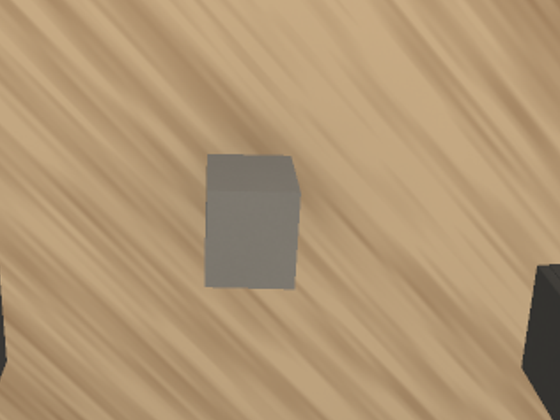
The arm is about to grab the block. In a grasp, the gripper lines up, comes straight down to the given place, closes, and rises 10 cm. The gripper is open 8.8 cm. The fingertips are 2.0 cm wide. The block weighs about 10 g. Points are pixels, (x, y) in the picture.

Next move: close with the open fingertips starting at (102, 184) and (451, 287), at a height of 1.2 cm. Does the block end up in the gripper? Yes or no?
Yes
